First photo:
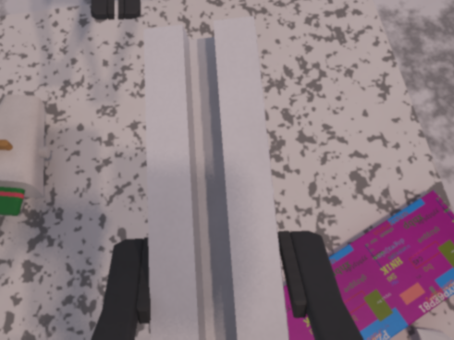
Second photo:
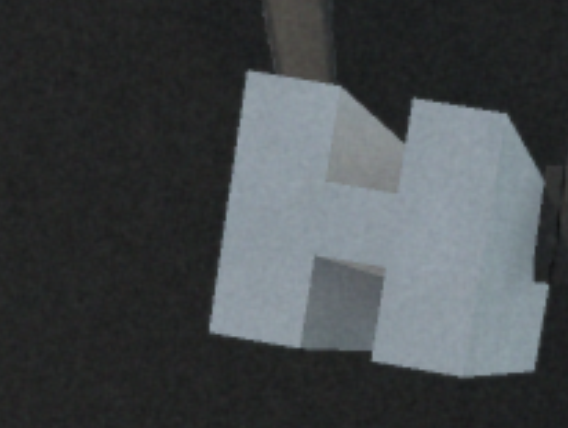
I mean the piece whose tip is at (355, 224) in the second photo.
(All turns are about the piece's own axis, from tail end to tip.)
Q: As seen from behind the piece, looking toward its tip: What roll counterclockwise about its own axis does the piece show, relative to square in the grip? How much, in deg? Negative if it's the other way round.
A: +7
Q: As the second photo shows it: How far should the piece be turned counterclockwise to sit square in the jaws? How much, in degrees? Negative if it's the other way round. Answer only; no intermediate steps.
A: +7
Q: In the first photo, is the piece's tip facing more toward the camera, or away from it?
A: Away
